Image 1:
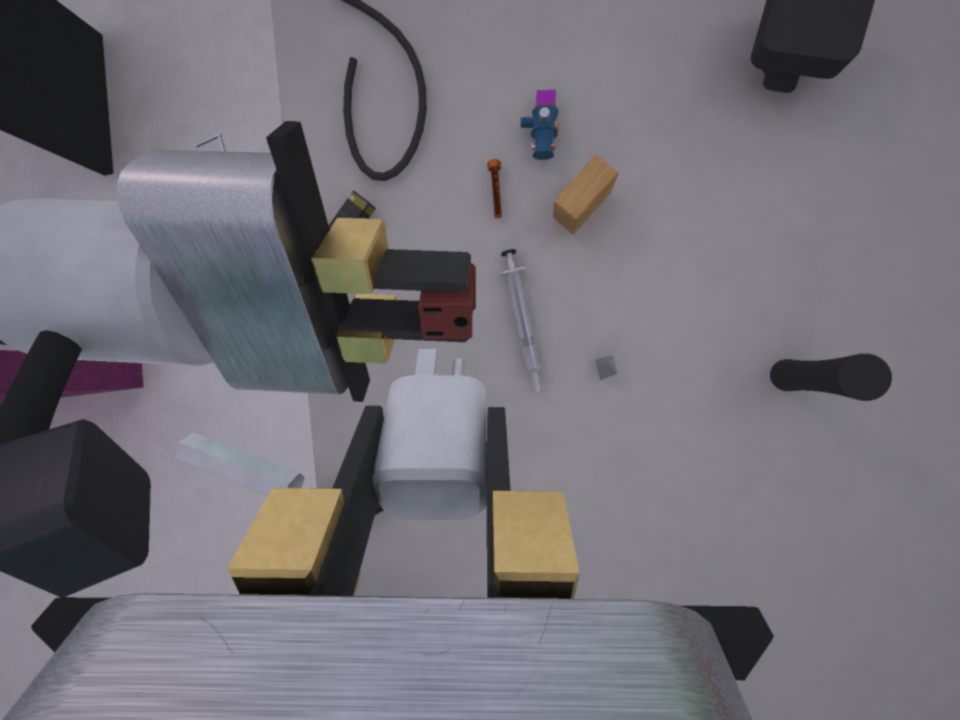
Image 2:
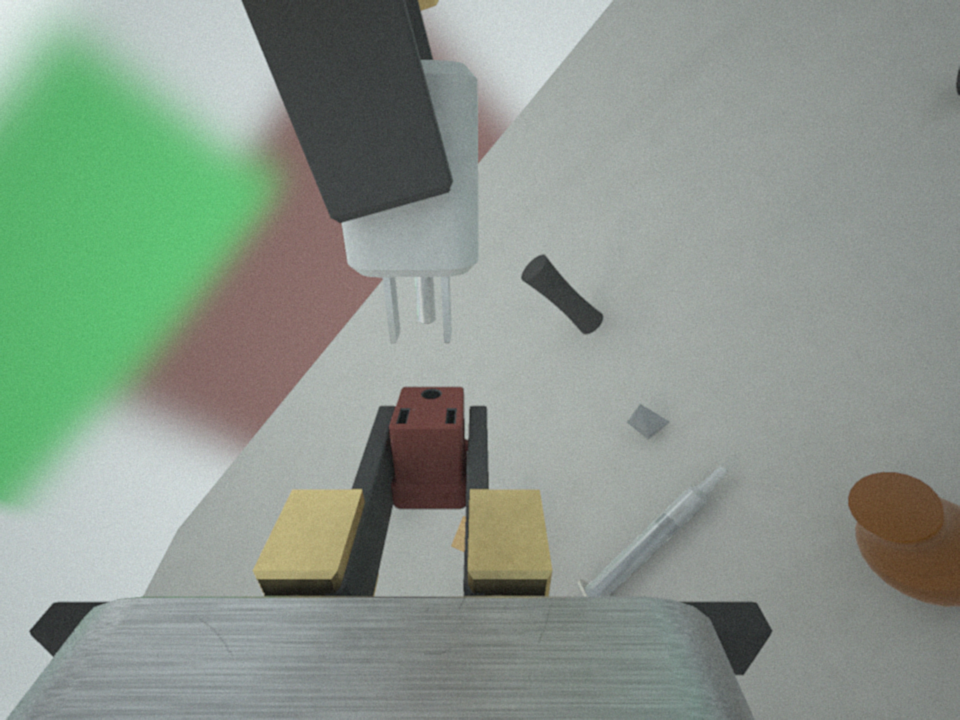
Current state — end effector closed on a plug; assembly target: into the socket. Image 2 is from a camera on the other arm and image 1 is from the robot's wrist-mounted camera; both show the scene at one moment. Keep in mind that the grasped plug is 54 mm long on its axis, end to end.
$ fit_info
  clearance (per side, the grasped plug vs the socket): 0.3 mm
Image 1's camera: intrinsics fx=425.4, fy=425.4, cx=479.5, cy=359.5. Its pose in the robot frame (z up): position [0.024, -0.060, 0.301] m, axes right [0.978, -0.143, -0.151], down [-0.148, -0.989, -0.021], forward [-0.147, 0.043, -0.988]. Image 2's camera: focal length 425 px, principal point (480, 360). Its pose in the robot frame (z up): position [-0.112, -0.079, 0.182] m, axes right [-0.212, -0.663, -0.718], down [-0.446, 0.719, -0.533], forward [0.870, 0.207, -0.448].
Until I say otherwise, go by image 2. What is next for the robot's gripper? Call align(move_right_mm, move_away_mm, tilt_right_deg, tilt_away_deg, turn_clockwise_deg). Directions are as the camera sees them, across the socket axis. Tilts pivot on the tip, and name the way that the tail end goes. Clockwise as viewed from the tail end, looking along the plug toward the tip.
align(0.0, -0.1, 0, 0, 0)
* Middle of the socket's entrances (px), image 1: (446, 322)
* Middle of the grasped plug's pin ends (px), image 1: (443, 362)
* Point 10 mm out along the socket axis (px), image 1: (444, 339)
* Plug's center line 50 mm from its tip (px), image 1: (432, 486)
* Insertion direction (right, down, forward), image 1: [0.00, -0.71, 0.70]
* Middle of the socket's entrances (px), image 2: (429, 405)
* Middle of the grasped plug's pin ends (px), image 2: (424, 330)
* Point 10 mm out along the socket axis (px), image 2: (427, 373)
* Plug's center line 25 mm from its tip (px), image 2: (417, 228)
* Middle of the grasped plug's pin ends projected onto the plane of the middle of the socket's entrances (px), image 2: (429, 405)
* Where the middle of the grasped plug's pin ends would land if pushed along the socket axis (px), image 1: (446, 322)
